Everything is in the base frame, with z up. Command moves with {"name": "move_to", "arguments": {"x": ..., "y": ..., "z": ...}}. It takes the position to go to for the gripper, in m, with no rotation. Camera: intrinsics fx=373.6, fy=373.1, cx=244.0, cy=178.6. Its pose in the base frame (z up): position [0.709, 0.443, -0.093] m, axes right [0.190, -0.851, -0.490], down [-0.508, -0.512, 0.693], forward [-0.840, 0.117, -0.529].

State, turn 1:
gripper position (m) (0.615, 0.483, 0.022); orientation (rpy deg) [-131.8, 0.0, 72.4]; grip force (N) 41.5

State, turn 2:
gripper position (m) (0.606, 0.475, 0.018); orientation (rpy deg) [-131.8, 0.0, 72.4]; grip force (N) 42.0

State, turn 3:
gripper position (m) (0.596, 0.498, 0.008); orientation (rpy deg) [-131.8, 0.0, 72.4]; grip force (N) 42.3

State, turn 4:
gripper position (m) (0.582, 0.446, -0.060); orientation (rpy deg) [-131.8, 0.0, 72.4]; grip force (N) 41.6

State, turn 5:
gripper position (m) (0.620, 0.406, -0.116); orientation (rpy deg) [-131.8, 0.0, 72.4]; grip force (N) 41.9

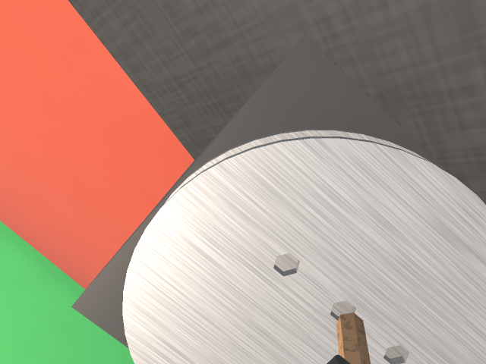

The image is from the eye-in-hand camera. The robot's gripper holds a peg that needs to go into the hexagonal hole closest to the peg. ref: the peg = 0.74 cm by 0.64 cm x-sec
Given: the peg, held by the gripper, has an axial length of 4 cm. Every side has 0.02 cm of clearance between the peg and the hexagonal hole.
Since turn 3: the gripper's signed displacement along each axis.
(0.024, -0.092, -0.124)
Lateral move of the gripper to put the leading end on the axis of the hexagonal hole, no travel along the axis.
{"name": "move_to", "arguments": {"x": 0.619, "y": 0.406, "z": -0.115}}
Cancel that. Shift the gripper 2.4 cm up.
{"name": "move_to", "arguments": {"x": 0.620, "y": 0.406, "z": -0.092}}
